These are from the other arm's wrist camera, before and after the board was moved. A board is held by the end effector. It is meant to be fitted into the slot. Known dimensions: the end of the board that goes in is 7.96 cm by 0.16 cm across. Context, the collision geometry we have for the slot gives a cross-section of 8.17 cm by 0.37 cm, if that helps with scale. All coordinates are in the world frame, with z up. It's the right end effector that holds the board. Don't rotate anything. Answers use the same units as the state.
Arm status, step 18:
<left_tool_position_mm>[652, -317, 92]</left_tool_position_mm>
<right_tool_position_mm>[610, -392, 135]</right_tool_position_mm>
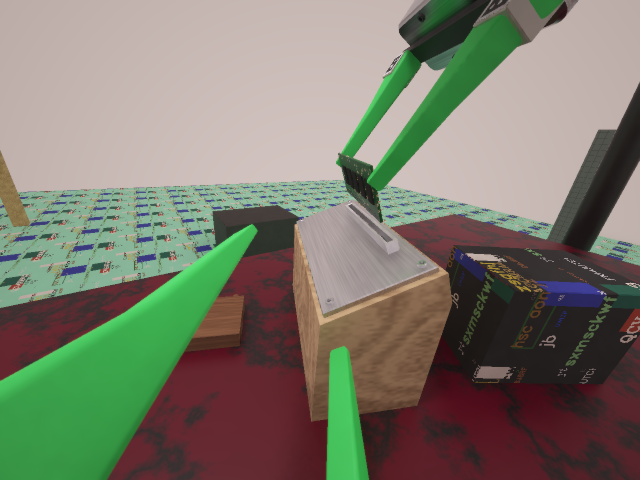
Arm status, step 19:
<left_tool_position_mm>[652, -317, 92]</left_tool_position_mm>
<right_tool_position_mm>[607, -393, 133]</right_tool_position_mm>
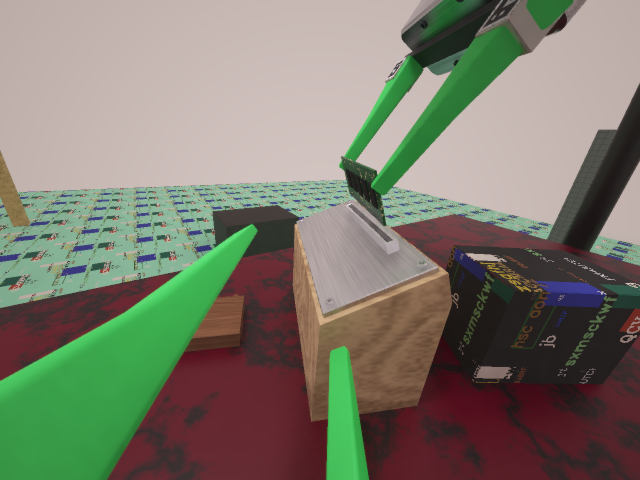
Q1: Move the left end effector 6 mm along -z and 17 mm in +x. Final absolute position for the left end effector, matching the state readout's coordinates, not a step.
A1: [669, -317, 86]
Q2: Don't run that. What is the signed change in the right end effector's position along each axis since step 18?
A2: [-3, -1, -2]
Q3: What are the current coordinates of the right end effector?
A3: [607, -393, 133]
